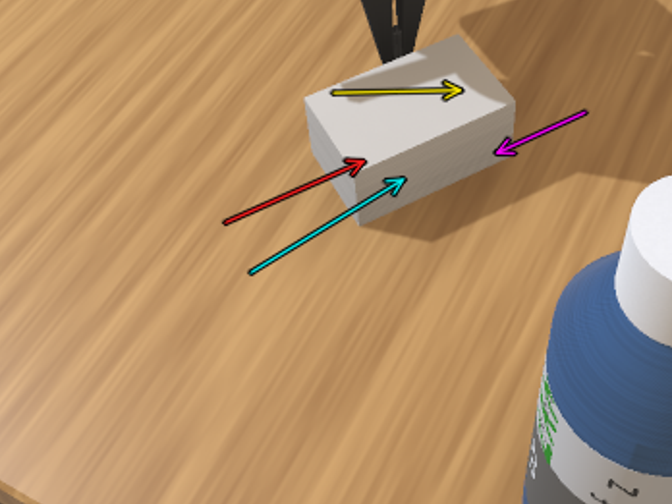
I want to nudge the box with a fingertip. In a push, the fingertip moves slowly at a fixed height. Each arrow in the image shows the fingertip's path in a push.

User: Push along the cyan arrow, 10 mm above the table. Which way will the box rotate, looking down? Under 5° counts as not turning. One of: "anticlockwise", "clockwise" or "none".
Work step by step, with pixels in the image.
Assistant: The push goes from [251, 272] to [403, 179].
In the image, it goes mostly right.
The center of mass is at [410, 127]. Projected to the push's height, it's at [410, 138].
The push's line passes below the center of mass.
Pushing right, below the center of mass, turns it counterclockwise.
Answer: anticlockwise
